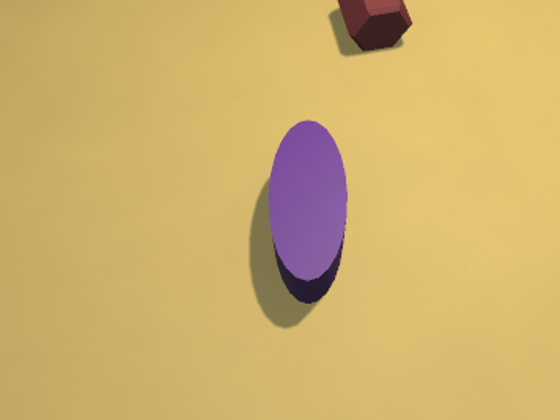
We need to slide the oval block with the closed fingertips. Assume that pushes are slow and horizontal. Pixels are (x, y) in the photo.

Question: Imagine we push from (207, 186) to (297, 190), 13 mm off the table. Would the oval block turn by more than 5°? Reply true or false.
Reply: true

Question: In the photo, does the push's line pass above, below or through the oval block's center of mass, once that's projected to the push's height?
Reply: Above it

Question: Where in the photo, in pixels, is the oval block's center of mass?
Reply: (308, 210)
